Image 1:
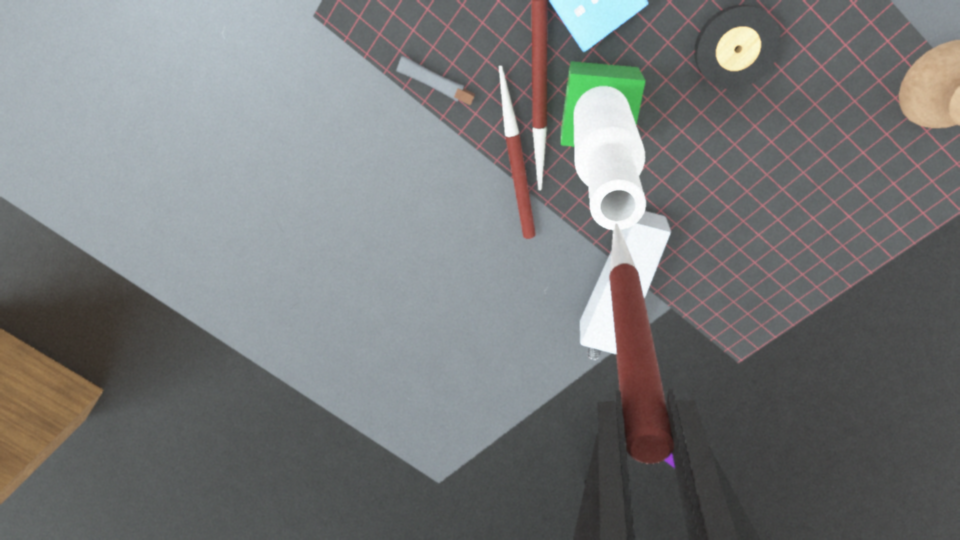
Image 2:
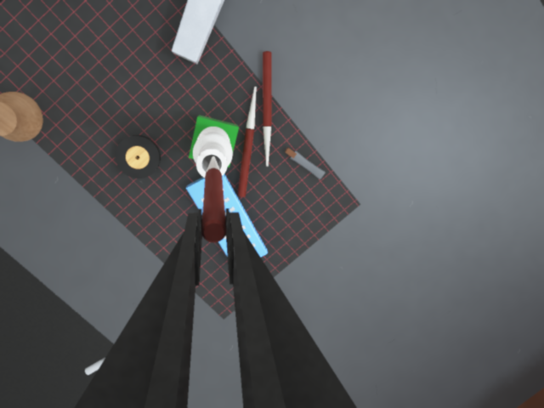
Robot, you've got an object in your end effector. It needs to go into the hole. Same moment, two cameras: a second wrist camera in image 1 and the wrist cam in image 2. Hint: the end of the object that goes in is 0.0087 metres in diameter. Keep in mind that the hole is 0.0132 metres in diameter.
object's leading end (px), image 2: x=213, y=157
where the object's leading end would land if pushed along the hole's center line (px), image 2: x=213, y=156
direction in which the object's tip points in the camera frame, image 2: [-0.13, -0.33, 0.94]
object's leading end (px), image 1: x=616, y=225
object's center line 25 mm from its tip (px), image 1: x=620, y=252
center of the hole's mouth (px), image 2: x=211, y=164
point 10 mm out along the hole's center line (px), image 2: x=211, y=167
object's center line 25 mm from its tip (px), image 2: x=213, y=167
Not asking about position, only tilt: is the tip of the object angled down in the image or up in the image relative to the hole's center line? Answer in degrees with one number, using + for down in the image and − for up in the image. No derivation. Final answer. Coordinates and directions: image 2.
-5
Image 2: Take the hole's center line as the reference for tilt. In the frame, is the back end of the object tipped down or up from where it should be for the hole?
down
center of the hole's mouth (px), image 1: x=617, y=205
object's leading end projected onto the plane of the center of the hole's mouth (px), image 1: x=615, y=218
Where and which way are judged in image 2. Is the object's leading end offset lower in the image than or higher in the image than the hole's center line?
higher
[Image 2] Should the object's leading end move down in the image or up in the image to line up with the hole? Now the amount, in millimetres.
5 mm down
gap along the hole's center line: 5 mm
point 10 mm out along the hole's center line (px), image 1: x=619, y=217
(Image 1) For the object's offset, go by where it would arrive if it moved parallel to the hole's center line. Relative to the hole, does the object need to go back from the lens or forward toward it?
Forward toward the lens, 5 mm.
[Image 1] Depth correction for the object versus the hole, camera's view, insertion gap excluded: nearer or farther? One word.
nearer
